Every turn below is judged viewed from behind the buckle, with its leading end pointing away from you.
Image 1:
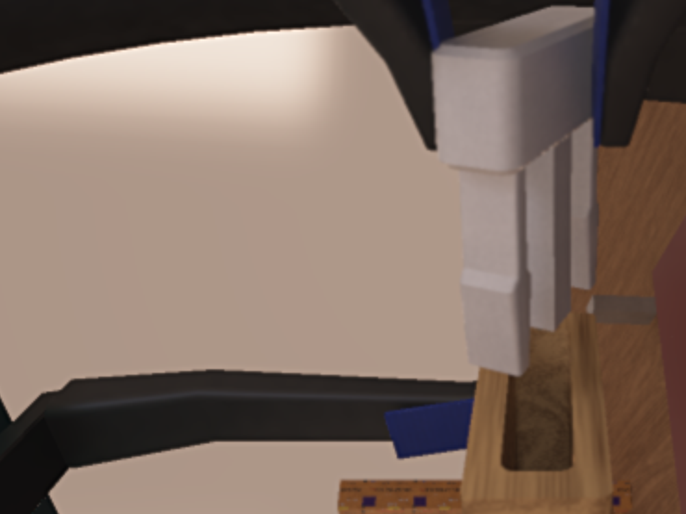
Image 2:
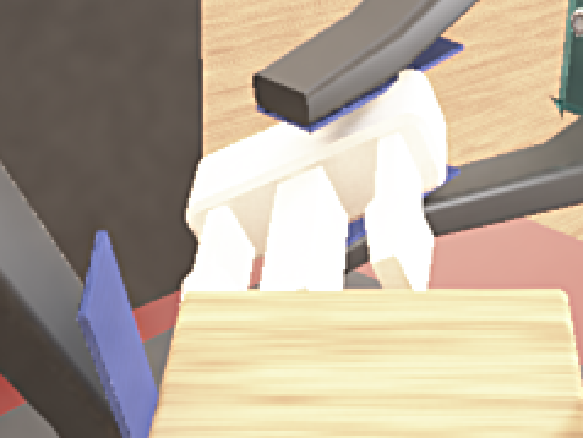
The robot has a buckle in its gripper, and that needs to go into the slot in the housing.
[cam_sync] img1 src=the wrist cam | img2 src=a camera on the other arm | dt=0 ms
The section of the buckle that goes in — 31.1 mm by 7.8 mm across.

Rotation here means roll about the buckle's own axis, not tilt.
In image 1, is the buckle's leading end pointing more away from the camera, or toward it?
Away

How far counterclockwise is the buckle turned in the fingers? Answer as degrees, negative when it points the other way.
-23.2
